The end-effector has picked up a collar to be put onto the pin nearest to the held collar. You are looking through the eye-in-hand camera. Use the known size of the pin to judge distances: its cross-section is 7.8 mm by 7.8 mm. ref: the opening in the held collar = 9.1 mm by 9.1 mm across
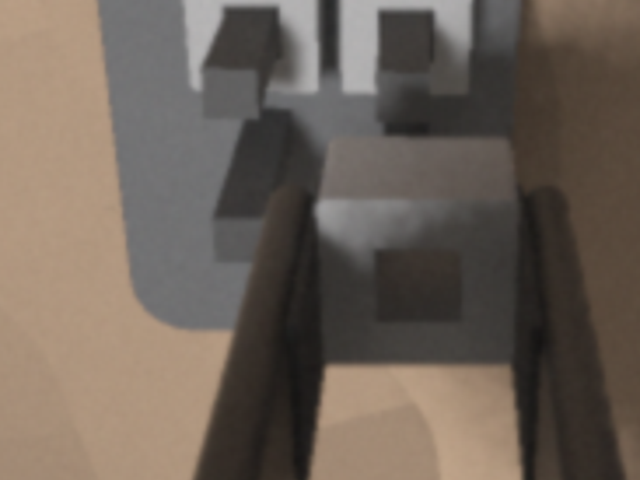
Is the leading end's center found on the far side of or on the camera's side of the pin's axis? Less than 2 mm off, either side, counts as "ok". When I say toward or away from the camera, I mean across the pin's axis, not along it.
ok
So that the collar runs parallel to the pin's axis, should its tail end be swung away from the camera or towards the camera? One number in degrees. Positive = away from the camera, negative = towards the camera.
2
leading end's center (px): x=420, y=216
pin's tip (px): x=402, y=97
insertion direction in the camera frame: [-0.04, -0.47, 0.88]
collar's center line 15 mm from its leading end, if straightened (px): x=419, y=289
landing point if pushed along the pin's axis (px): x=422, y=95
